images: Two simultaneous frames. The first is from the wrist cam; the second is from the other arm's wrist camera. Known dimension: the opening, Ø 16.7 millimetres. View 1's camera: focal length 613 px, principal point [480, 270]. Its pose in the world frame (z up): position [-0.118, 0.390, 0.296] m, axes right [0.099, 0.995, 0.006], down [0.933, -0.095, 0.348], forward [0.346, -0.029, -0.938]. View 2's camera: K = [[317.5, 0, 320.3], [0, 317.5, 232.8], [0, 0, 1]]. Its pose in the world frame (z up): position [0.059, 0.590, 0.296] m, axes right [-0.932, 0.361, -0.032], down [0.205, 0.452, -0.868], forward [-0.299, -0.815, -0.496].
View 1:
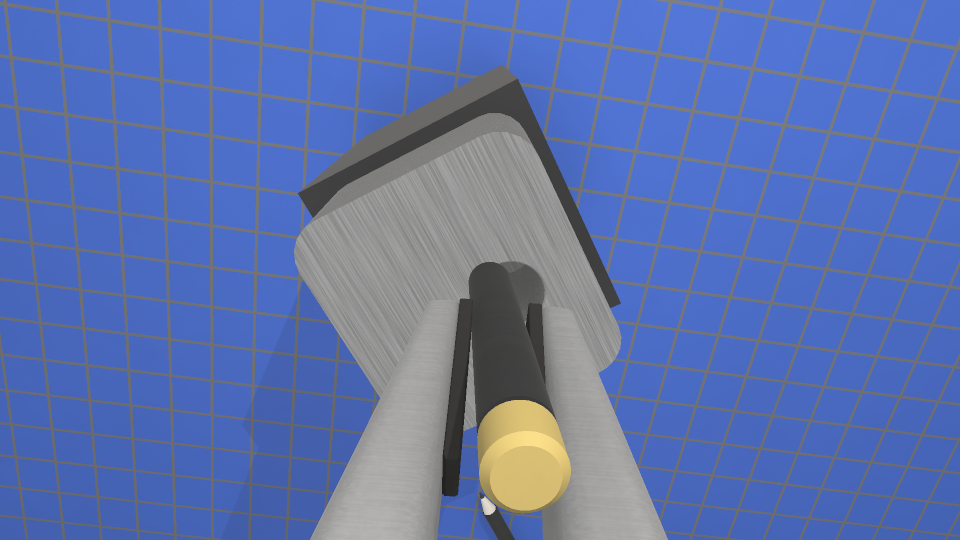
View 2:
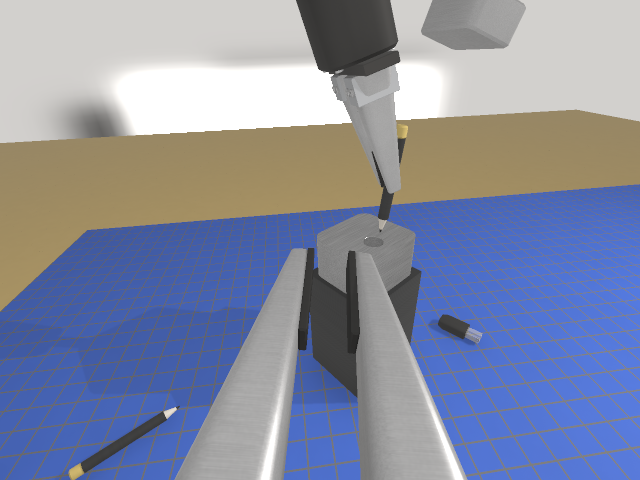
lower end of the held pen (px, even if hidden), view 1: [486, 267]
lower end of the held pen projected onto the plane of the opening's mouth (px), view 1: [486, 261]
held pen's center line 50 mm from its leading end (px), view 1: [500, 341]
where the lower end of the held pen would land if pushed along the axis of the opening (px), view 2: [379, 236]
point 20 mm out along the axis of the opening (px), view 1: [516, 329]
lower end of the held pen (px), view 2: [380, 232]
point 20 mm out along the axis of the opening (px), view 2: [374, 220]
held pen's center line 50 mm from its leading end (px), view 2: [391, 176]
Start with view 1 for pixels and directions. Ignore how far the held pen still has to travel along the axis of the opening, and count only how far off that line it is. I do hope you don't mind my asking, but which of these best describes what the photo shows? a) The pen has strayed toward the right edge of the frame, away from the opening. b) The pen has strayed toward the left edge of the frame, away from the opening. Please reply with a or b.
b
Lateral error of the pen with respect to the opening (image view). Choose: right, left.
Left
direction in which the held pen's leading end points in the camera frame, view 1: [-0.03, -0.23, 0.97]
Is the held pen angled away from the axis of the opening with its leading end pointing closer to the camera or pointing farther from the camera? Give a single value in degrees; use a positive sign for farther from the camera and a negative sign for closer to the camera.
7
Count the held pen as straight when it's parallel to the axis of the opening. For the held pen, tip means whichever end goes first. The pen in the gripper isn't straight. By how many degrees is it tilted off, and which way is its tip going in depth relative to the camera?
7°, tip away from the camera
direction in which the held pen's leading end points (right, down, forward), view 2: [-0.09, 0.87, 0.49]
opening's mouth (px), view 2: [373, 241]
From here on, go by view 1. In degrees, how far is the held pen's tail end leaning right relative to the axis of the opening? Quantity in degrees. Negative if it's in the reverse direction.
2
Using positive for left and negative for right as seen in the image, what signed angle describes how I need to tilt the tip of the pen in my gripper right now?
-2°
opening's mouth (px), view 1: [511, 294]
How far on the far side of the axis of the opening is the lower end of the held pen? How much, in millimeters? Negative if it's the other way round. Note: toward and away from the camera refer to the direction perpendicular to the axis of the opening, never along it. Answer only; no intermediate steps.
-9.1
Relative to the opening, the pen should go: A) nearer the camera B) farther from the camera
B
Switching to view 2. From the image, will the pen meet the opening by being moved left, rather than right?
Yes
